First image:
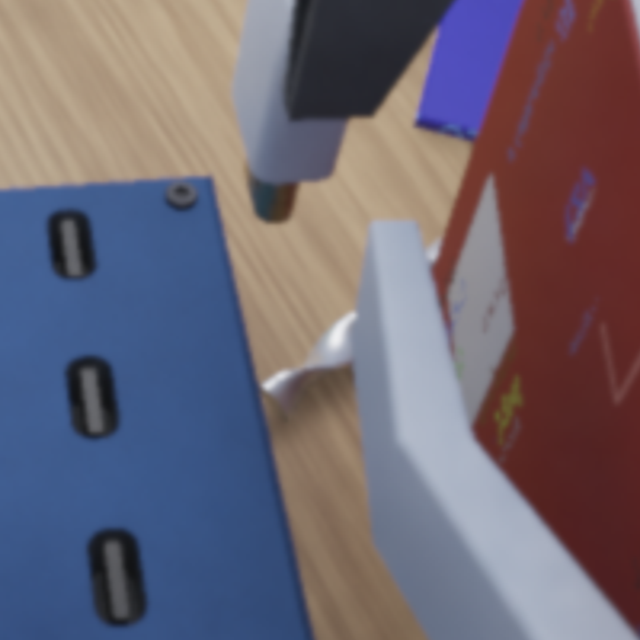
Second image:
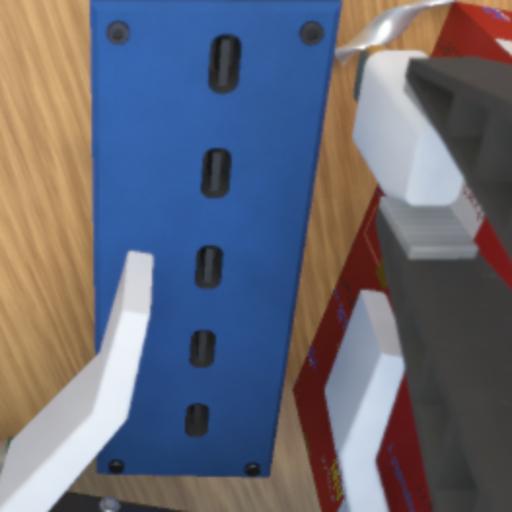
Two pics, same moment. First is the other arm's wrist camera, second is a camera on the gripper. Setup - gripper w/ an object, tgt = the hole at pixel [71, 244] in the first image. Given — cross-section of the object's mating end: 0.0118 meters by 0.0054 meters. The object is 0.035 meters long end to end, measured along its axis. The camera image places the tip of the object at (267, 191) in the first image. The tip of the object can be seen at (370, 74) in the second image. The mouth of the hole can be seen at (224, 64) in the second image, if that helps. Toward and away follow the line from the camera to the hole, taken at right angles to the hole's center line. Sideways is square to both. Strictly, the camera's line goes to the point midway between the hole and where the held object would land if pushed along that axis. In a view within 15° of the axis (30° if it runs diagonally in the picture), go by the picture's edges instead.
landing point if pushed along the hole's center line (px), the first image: (261, 224)
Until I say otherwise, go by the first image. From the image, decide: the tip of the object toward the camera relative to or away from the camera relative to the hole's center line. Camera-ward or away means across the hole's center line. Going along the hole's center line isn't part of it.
away
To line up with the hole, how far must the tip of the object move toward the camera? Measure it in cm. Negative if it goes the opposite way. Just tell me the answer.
0.7
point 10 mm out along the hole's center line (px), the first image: (72, 193)
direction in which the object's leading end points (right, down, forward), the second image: [0.00, -0.52, 0.86]
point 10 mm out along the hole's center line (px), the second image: (230, 85)
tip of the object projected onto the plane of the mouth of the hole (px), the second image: (361, 60)
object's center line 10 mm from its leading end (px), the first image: (280, 138)
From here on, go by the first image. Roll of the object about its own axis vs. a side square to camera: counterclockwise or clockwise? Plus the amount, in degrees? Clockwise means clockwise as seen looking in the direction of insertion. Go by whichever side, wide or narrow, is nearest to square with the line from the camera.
counterclockwise, 20°
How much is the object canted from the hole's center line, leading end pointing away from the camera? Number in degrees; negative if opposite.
0
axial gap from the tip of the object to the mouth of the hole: 0.7 cm
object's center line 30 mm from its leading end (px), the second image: (427, 151)
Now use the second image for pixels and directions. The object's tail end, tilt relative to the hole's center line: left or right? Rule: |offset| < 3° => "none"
none
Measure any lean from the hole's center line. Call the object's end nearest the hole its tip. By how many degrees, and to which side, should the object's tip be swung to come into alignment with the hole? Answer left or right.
2 degrees, right
